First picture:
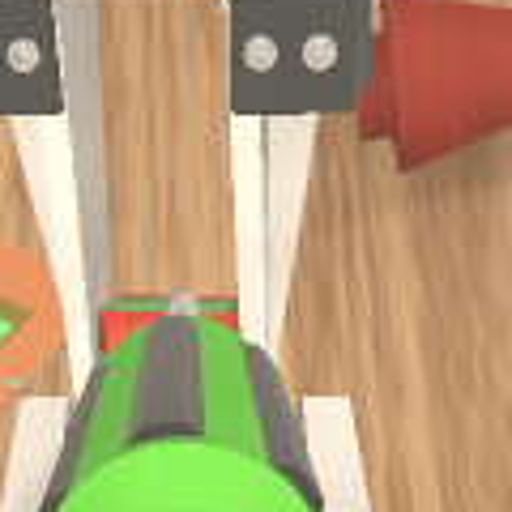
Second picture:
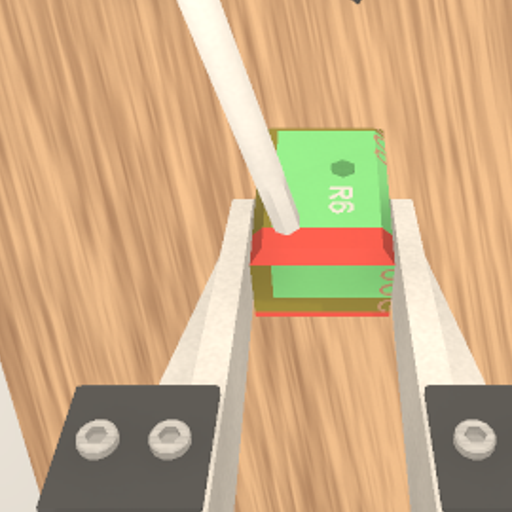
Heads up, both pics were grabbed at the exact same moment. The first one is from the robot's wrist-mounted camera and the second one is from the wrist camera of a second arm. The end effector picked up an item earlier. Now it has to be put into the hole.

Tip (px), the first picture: x=184, y=304
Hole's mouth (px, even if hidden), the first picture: x=147, y=445
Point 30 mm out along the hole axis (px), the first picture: x=98, y=499
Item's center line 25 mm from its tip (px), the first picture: x=184, y=325
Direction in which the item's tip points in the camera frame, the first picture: [0.01, -0.26, 0.97]
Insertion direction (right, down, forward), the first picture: [0.22, -0.32, 0.92]
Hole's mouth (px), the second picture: x=342, y=168
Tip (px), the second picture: x=288, y=225
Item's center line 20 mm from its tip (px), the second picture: x=248, y=125
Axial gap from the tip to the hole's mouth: 11.3 mm
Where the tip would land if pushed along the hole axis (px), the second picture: x=290, y=274
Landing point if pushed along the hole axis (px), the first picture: x=199, y=291

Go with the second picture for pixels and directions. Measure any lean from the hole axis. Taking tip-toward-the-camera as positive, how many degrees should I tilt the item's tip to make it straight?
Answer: 4 degrees

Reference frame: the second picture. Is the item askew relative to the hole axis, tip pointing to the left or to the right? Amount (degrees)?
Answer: 12 deg right

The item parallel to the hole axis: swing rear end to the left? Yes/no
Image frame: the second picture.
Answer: No

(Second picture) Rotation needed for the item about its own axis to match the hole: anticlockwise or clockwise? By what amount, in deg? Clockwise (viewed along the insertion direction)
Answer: Unclear from this view: somewhere between 9 deg clockwise and 20 deg anticlockwise. A closer look or another angle would help.

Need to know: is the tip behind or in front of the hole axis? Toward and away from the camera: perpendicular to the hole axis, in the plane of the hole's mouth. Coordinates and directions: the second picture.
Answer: In front

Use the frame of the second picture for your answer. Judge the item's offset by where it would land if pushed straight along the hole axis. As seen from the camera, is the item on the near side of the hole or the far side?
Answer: near

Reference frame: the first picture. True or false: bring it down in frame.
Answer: True

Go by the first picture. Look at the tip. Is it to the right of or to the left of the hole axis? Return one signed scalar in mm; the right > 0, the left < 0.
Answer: +8.2

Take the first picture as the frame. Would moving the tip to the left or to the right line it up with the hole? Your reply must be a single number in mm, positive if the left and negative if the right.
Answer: +8.2
